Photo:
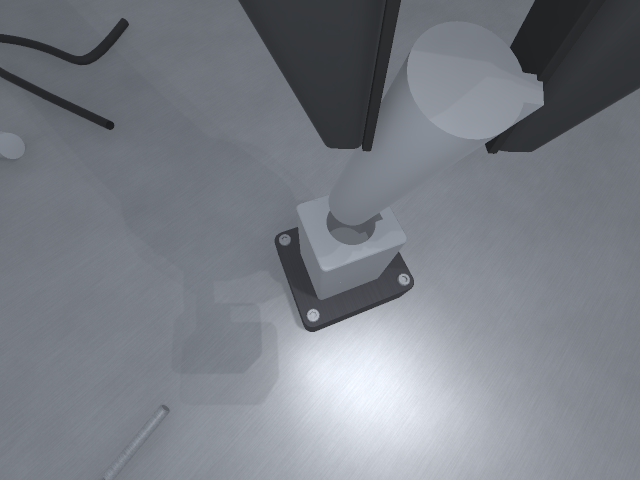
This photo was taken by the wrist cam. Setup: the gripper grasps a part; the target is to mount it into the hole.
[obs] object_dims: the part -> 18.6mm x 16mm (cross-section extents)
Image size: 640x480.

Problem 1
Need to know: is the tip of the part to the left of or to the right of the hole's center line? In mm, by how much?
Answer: left, 1.5 mm
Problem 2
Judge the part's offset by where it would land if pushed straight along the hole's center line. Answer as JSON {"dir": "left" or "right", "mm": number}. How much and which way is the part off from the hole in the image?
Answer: {"dir": "left", "mm": 1.5}
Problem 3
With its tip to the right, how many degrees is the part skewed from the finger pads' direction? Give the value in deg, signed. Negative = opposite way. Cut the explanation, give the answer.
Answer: -8
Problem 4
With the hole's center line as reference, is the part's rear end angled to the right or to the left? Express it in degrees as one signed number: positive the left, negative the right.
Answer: -10
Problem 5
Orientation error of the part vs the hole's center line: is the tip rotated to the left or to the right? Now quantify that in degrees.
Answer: left, 10°
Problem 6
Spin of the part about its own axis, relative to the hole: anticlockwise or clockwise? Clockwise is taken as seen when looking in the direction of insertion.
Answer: clockwise
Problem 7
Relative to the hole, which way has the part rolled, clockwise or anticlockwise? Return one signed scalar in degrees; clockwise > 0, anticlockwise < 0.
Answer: 23
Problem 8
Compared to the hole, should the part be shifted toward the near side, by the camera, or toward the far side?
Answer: Toward the near side, 3.0 mm.
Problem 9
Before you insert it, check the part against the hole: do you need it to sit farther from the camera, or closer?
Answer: Closer
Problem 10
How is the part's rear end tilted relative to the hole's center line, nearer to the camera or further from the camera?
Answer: nearer
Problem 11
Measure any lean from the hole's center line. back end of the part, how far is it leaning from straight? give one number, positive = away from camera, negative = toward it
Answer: -14°
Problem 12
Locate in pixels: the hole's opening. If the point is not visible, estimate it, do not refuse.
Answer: (351, 222)
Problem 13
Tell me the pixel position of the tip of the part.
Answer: (351, 202)
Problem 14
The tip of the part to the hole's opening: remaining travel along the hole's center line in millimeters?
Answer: 8.5 mm
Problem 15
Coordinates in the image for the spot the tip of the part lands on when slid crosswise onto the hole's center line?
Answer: (354, 210)
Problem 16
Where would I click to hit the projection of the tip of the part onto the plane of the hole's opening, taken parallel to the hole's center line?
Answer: (348, 214)
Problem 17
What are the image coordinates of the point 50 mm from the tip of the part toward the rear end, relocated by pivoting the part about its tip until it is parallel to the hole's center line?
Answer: (389, 52)
